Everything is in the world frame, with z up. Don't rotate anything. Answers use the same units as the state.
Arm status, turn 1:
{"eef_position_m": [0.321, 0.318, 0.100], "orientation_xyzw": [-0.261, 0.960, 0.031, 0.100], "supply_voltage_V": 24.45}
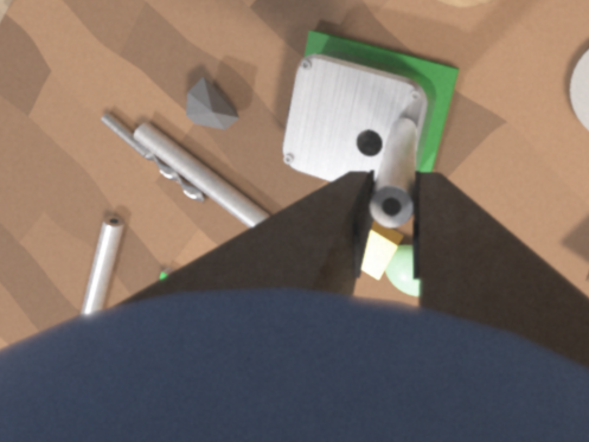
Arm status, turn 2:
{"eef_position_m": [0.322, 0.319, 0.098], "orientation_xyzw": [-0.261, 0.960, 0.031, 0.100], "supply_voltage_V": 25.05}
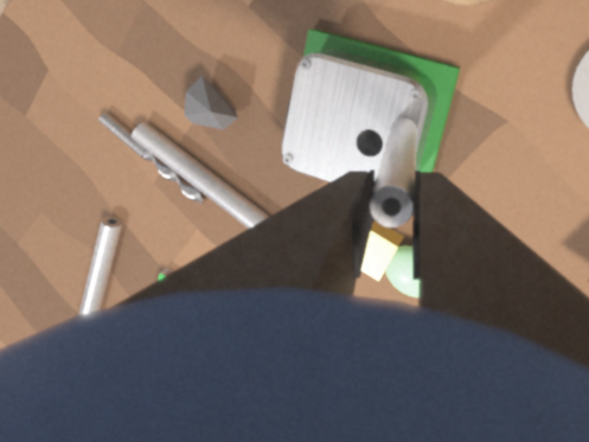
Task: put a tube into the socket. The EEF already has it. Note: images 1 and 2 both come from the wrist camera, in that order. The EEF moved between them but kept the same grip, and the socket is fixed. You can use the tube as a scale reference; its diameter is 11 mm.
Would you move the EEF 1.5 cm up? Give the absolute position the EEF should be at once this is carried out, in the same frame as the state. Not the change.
[0.322, 0.319, 0.113]
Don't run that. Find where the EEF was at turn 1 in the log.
[0.321, 0.318, 0.100]
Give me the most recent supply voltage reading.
25.05 V
